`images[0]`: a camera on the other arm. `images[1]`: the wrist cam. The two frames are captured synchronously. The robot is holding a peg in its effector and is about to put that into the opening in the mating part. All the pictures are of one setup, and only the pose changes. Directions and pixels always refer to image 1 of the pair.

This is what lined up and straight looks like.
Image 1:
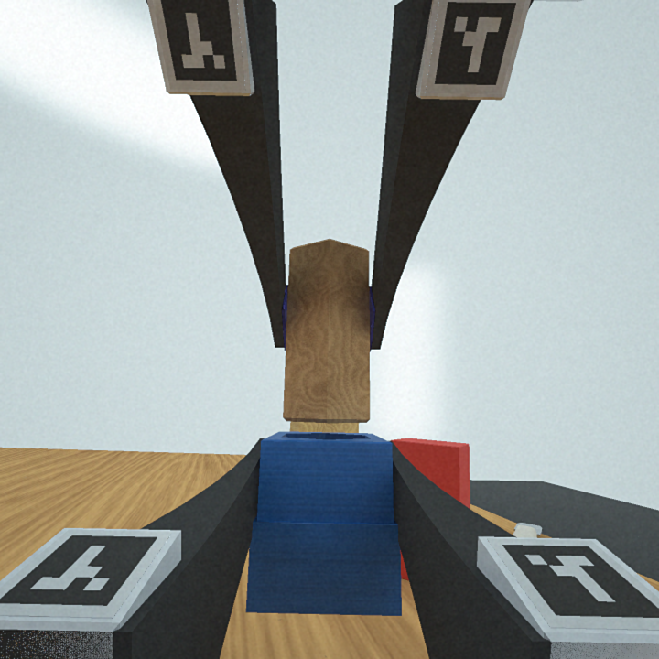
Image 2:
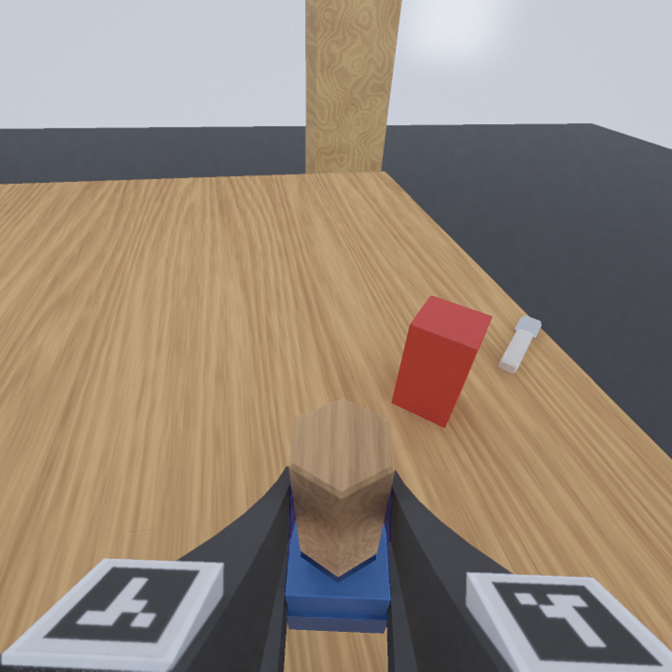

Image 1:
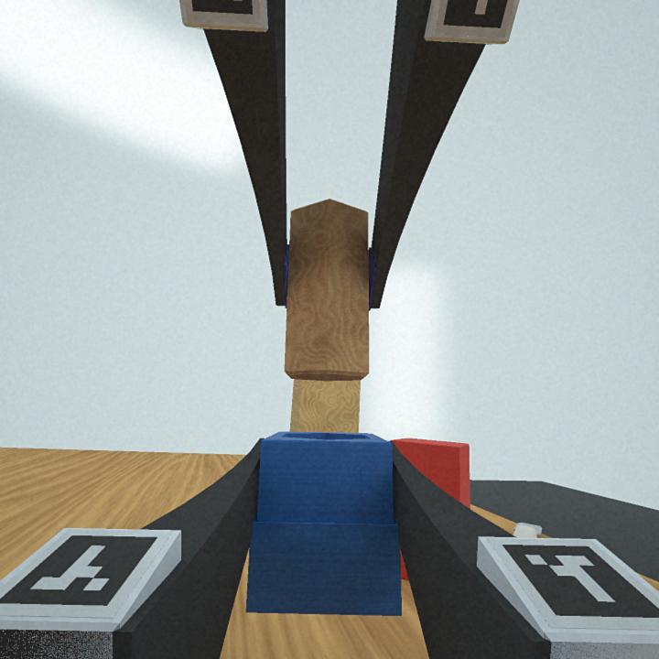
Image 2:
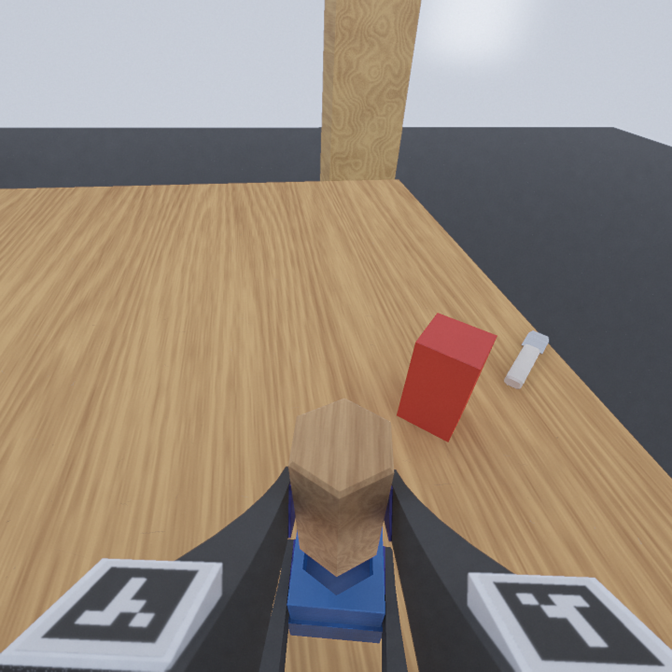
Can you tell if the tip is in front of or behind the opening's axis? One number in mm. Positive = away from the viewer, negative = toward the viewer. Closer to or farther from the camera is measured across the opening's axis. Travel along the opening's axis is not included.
0

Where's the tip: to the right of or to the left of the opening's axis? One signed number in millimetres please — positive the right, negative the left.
0

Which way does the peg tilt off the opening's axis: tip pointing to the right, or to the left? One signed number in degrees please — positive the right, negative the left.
0

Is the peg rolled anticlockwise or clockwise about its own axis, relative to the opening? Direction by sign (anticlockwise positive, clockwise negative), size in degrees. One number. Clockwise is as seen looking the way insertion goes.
0
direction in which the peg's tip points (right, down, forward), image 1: [-0.02, 0.98, -0.20]

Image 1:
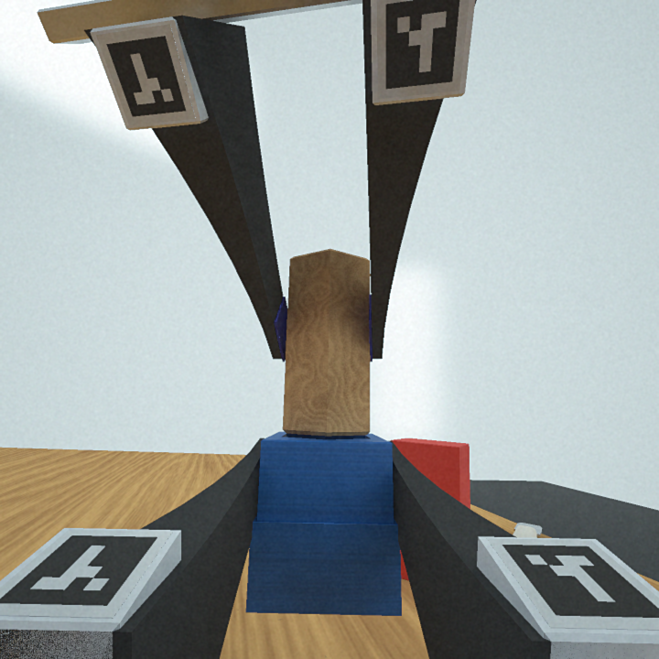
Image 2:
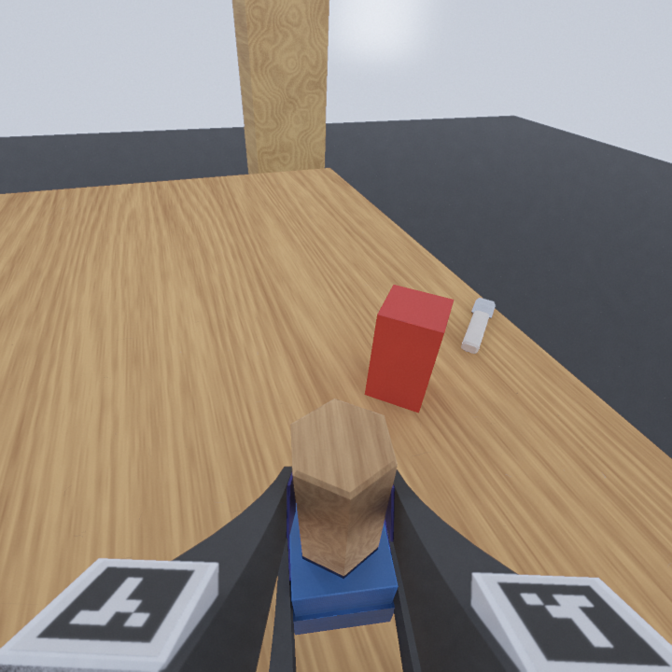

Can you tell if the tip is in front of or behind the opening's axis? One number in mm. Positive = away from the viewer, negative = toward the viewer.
0

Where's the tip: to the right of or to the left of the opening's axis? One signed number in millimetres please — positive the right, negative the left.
0

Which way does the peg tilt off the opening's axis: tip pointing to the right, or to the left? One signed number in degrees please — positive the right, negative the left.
0

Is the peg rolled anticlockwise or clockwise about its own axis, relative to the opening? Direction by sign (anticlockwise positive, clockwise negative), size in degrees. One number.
0
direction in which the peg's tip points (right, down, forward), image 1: [-0.02, 0.98, -0.20]

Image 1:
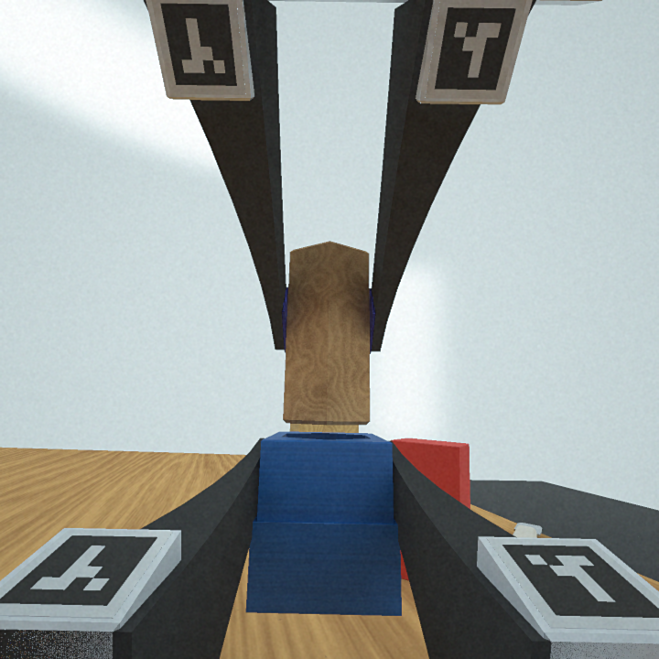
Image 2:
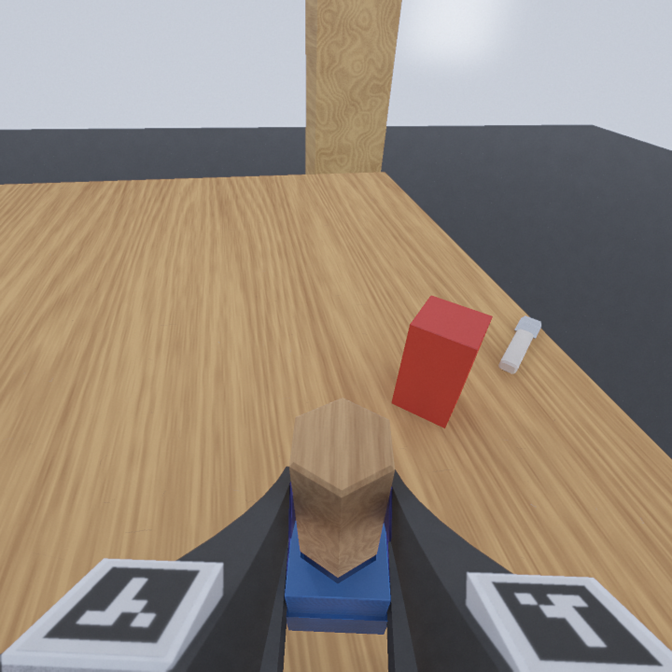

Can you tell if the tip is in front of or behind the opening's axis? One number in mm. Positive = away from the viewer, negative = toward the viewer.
0

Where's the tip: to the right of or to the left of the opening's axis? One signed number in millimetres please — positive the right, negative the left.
0

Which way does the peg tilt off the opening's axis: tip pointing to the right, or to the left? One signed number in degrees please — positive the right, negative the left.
0

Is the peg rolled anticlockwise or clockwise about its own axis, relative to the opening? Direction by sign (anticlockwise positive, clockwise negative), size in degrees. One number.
0
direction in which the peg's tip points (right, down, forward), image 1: [-0.02, 0.98, -0.21]
